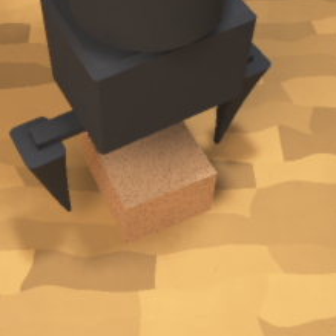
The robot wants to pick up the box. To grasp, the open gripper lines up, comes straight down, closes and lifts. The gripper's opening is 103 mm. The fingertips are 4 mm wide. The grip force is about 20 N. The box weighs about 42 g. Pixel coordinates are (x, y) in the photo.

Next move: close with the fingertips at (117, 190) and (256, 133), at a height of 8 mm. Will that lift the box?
No.
